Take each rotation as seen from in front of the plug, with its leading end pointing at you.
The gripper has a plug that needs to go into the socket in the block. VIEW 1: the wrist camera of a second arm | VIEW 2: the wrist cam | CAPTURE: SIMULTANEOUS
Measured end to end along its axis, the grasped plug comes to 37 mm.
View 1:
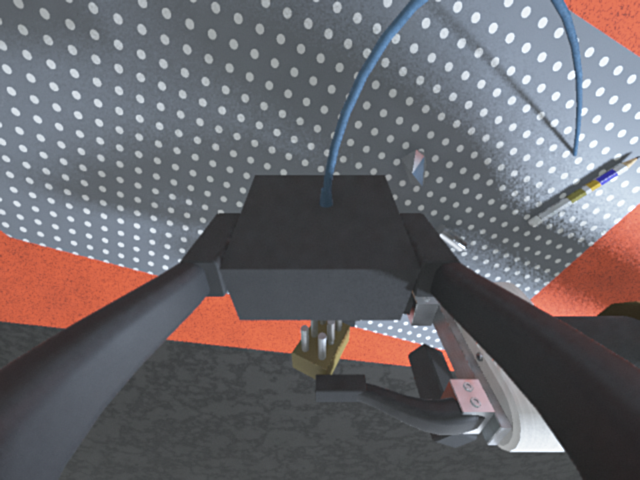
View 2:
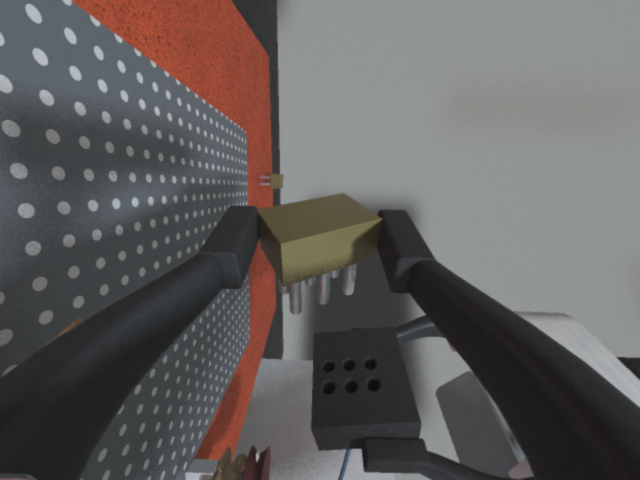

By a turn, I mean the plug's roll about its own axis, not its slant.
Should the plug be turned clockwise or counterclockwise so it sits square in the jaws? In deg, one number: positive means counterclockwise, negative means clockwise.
28
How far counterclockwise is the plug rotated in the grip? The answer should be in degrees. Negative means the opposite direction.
-28
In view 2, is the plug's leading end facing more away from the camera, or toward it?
Away
